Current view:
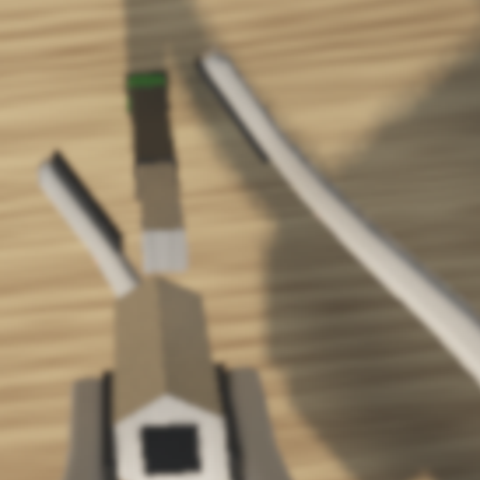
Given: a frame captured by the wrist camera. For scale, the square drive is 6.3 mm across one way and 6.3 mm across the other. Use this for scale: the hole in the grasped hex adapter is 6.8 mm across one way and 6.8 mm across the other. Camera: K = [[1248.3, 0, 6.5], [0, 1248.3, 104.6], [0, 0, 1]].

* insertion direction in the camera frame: [0.08, -0.28, 0.96]
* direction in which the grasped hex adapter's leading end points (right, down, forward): [0.08, -0.30, 0.95]
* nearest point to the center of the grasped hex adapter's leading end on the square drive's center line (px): (169, 294)
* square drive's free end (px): (164, 251)
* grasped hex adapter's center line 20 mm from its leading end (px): (166, 396)
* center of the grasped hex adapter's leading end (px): (159, 319)
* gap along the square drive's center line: 14.5 mm
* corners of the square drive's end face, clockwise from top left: (141, 232), (185, 229), (188, 270), (144, 272)

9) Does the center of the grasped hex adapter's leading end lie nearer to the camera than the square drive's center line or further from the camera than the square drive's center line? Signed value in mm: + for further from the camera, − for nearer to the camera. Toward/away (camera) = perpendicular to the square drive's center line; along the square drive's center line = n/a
+3.5

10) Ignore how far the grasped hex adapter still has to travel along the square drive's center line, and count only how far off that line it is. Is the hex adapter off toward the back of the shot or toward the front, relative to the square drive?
Toward the back
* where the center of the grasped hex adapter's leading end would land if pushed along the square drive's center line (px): (155, 274)

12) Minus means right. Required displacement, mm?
-1.7 mm

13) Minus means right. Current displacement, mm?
1.7 mm
